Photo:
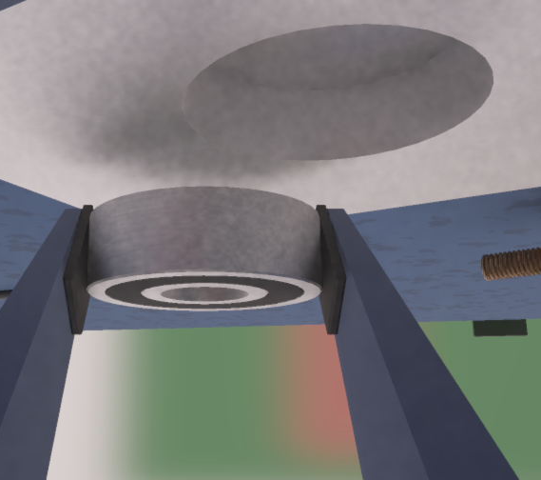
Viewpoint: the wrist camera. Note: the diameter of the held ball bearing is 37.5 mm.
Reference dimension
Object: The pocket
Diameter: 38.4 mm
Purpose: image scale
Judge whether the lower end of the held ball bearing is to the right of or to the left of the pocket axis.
Left
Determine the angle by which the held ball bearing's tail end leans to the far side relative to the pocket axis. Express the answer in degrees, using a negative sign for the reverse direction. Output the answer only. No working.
-1
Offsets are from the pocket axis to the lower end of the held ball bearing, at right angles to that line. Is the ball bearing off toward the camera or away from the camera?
away from the camera
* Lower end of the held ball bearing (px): (204, 223)
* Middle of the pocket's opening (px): (331, 107)
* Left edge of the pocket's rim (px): (183, 113)
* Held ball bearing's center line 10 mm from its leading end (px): (204, 282)
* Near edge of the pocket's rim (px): (350, 24)
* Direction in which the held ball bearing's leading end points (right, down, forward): [0.00, -0.97, 0.24]
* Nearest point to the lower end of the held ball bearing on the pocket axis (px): (334, 167)
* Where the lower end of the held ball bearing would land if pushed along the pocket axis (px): (204, 176)
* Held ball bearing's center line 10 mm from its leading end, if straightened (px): (204, 283)
